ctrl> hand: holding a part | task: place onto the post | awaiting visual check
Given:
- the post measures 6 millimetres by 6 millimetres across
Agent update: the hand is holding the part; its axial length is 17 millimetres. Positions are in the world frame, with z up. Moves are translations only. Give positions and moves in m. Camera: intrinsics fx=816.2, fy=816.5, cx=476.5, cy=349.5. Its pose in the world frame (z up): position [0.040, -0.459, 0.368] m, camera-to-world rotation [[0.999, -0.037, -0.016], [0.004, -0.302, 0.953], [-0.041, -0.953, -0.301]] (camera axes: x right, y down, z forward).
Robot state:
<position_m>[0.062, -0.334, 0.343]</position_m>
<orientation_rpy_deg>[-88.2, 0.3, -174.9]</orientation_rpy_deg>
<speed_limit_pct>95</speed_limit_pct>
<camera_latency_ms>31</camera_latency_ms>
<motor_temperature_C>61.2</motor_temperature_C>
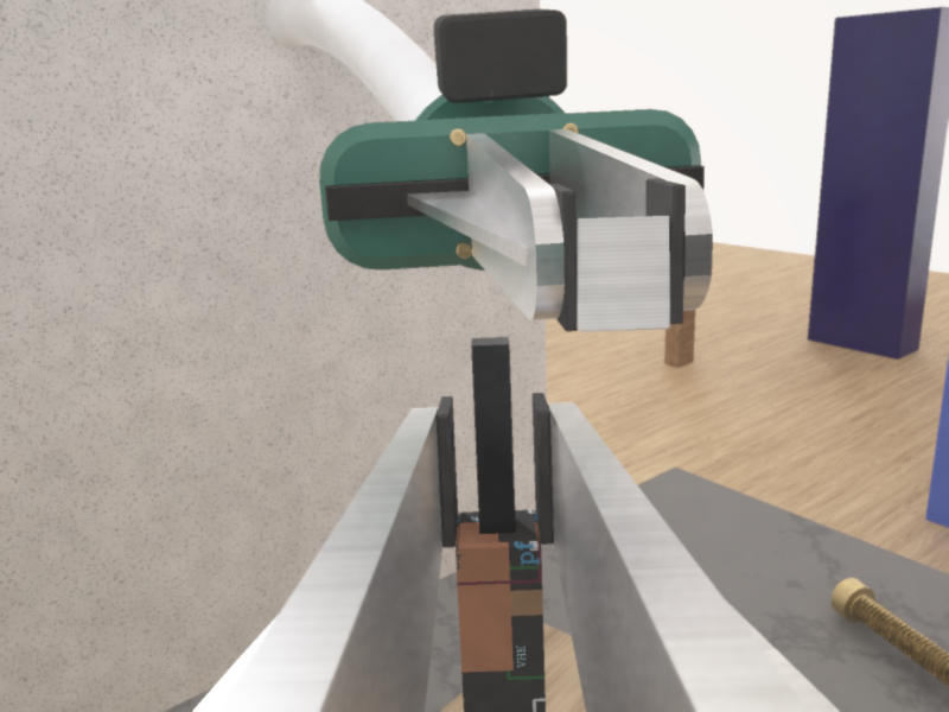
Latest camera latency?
31 ms
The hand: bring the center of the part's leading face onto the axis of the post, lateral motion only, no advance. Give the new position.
[0.041, -0.337, 0.343]
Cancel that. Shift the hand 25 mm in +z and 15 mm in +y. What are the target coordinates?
[0.062, -0.319, 0.368]
